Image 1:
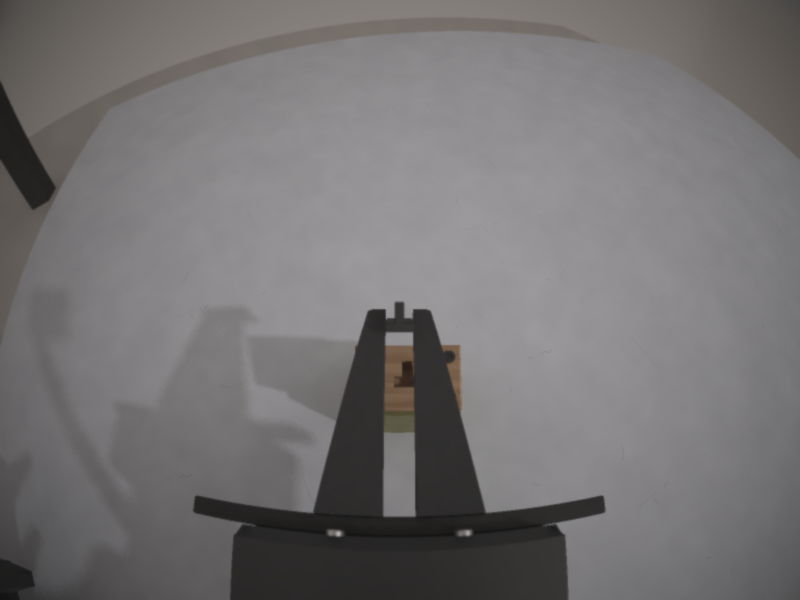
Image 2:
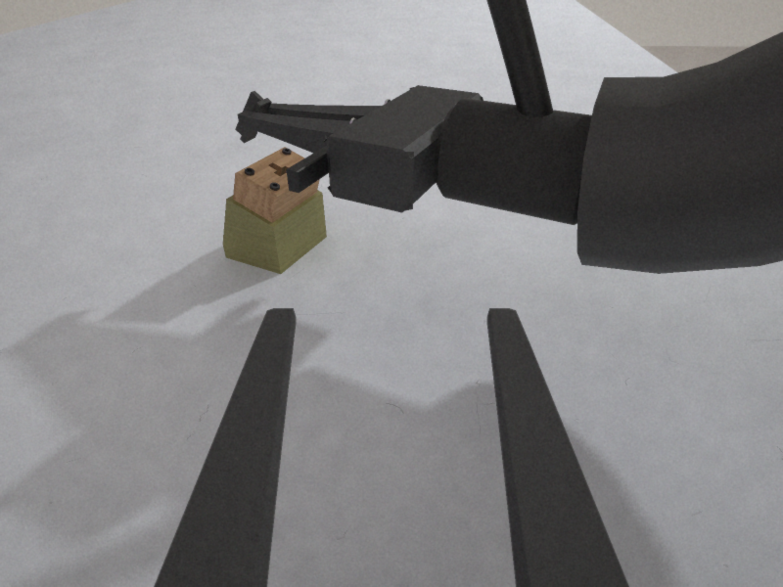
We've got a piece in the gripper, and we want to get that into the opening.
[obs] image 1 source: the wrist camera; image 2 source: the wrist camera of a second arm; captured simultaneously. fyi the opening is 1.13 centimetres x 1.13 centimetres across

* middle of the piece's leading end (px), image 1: [399, 313]
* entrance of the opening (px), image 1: [407, 374]
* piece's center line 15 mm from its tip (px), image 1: [399, 315]
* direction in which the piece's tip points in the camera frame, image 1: [0.00, -0.01, 1.00]
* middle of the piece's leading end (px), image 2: [243, 135]
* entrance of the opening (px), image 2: [278, 168]
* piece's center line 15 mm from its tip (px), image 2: [251, 115]
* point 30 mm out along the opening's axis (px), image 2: [285, 122]
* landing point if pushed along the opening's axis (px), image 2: [241, 151]
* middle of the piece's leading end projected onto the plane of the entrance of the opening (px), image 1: [399, 319]
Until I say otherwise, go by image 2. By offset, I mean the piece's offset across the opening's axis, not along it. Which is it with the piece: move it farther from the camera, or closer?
Move it closer to the camera, 10.8 mm.
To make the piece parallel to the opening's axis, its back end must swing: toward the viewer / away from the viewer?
away
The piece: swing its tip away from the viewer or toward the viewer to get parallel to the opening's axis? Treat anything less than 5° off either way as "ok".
toward
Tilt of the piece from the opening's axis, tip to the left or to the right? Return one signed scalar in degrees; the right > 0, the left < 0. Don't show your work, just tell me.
-14
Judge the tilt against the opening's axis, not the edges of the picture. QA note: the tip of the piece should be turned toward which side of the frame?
Right
